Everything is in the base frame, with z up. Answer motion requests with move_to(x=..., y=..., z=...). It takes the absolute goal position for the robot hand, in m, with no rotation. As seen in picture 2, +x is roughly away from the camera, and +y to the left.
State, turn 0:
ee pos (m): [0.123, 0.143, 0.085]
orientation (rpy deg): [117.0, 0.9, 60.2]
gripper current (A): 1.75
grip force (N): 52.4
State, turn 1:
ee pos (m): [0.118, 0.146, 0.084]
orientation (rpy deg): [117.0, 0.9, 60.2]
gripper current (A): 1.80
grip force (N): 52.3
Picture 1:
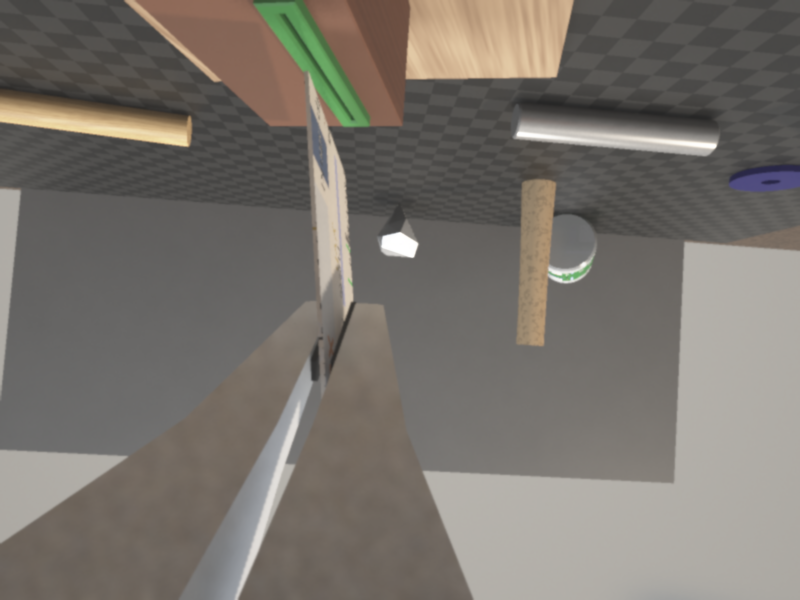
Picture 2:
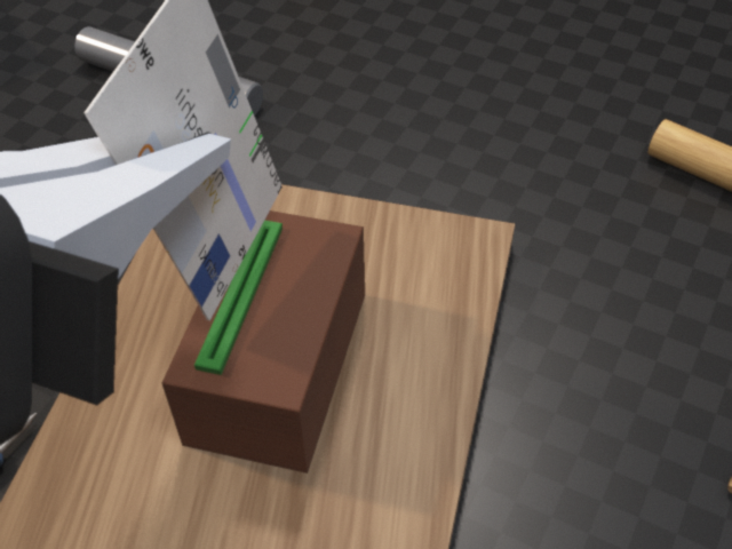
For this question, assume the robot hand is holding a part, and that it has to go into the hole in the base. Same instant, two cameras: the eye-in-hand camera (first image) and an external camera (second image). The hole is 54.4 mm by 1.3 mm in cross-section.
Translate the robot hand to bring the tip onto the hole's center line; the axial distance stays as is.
move_to(x=0.111, y=0.149, z=0.084)

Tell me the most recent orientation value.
[117.0, 0.9, 60.2]

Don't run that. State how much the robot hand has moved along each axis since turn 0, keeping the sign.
[-0.005, 0.003, -0.001]

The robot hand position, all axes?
[0.118, 0.146, 0.084]
